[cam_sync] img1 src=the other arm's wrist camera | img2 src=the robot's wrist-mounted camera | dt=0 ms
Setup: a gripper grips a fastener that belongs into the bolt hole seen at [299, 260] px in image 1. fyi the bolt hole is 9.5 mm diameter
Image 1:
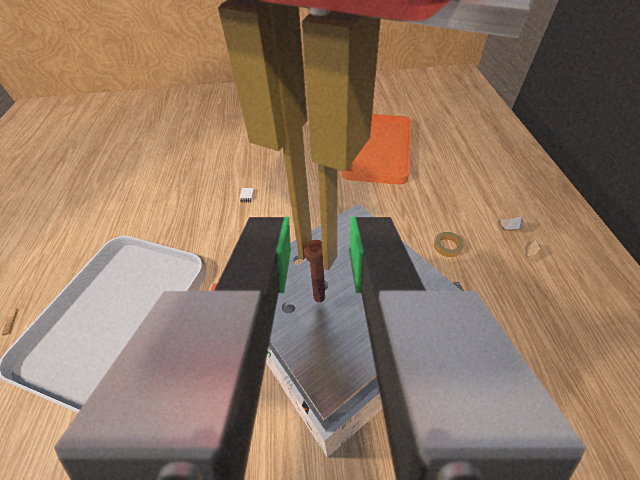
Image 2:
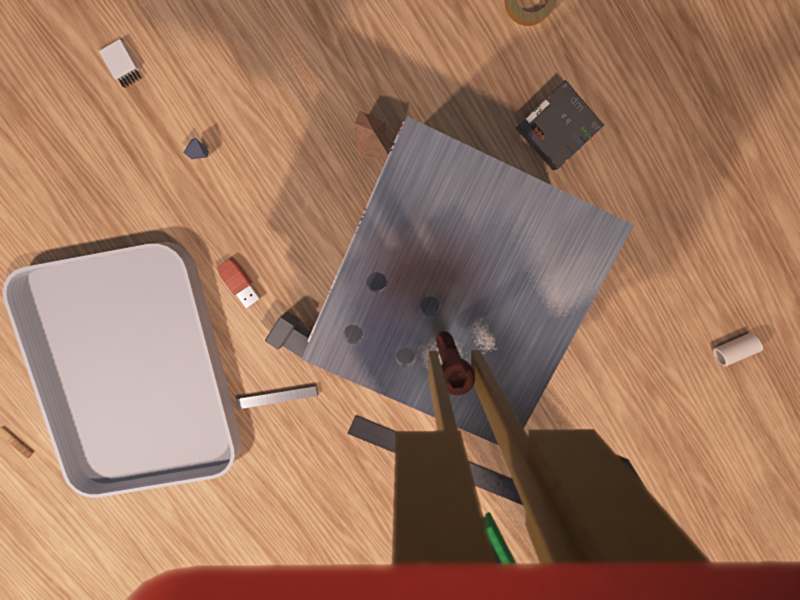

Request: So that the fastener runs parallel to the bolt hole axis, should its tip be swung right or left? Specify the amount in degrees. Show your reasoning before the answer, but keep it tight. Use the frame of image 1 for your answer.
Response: Tip at (319, 297)
50 mm back along its center line: (315, 251)
If it were straight, that would be at (315, 251)
The difference has a component of 0.0 px left
At about 1.85 px/mm, that's 0.0 / 1.85 = 0.0 mm
Its tail end leans asin(0.0 / 50) = 0° that way
=> 0°

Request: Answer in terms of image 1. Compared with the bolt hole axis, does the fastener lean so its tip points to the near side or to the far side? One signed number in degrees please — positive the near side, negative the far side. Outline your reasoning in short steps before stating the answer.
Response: Tip at (319, 297)
50 mm back along its center line: (315, 251)
If it were straight, that would be at (315, 251)
The difference has a component of 0.0 px to the far side
At about 1.48 px/mm, that's 0.0 / 1.48 = 0.0 mm
Its tail end leans asin(0.0 / 50) = 0° that way
=> 0

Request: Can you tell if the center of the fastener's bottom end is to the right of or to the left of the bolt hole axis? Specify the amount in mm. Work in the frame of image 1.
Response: Right, 10.8 mm

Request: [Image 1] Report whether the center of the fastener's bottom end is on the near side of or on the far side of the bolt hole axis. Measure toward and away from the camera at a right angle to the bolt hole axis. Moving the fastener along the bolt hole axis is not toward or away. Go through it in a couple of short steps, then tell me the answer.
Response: Tip at (319, 297), bolt hole at (299, 260)
Gap along the axis ≈ 9.0 mm
Pushed straight in, it lands at (319, 304)
Its miss has a component of 46.1 px to the near side
Scale that way ≈ 1.2 px/mm
Offset = 46.1 / 1.2 = 38.4 mm
=> Near side
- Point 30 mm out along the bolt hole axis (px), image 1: (295, 234)
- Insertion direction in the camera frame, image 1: [0.04, 0.63, 0.78]
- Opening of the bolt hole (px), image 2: (376, 282)
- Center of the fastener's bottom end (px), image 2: (444, 339)
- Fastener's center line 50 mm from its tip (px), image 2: (456, 376)
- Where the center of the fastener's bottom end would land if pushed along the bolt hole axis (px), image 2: (442, 334)
